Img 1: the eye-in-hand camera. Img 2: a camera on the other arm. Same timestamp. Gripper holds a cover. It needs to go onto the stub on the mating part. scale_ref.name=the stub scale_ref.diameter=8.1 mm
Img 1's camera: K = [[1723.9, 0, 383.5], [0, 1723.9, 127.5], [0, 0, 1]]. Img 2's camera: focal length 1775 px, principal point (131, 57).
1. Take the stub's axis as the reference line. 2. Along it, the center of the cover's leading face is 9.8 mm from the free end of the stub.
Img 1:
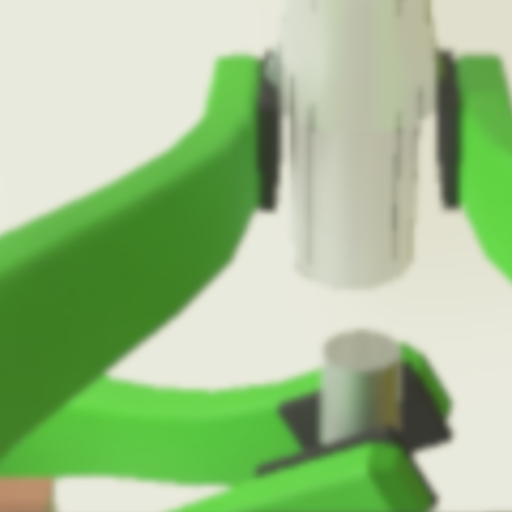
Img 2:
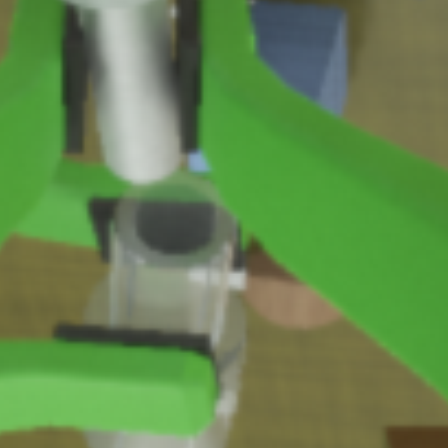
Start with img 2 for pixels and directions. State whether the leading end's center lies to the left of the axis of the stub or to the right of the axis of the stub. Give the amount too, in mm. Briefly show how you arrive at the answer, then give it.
Leading end at (174, 219), stub at (144, 149)
Gap along the axis ≈ 9.8 mm
Pushed straight on, it lands at (166, 159)
Its miss has a component of 19.8 px right
Scale that way ≈ 10.15 px/mm
Offset = 19.8 / 10.15 = 2.0 mm
So: 2.0 mm right
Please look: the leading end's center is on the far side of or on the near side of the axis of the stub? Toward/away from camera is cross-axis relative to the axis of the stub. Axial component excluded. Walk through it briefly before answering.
Img 2: leading end at (174, 219), stub at (144, 149)
Img 1: leading end at (351, 254), stub at (361, 349)
Let g be the gap along the axis, d the offset away from img 2's camera, and s the offset to the right in img 2
s ≈ 1.9 mm
In img 2 it looks 7.5 mm out along the axis: 0.63 g - 0.78 d + 0.01 s = 7.5
In img 1 it looks -1.0 mm across the axis (right is positive): 0.96 d + 0.29 s = -1.0
Solving: g = 9.9 mm, d = -1.6 mm
So: near side
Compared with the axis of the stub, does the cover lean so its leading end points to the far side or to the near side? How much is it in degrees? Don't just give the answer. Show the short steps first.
Leading end at (174, 219)
30 mm back along its center line: (161, 364)
If it were straight, that would be at (197, 374)
The difference has a component of 13.5 px to the far side
At about 7.48 px/mm, that's 13.5 / 7.48 = 1.8 mm
Its tail end leans asin(1.8 / 30) = 3° that way, so its leading end points to the near side
So: 3 degrees to the near side
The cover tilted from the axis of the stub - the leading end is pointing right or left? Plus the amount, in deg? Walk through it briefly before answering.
Leading end at (174, 219)
30 mm back along its center line: (161, 364)
If it were straight, that would be at (197, 374)
The difference has a component of 33.6 px left
At about 8.69 px/mm, that's 33.6 / 8.69 = 3.9 mm
Its tail end leans asin(3.9 / 30) = 7° that way, so its leading end points right
So: 7 degrees right
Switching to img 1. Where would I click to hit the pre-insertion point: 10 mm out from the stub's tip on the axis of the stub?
(361, 264)
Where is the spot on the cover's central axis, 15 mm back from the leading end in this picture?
(354, 130)
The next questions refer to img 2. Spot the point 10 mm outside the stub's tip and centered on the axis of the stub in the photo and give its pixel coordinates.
(154, 210)
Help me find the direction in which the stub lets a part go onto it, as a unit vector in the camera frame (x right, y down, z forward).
[-0.10, -0.66, -0.74]
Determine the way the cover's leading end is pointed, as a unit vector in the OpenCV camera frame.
[0.03, -0.63, -0.78]
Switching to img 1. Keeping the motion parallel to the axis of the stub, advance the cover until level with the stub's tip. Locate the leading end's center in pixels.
(351, 337)
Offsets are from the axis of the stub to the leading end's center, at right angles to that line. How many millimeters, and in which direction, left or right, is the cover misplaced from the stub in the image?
1.0 mm, left
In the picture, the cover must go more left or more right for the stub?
More right
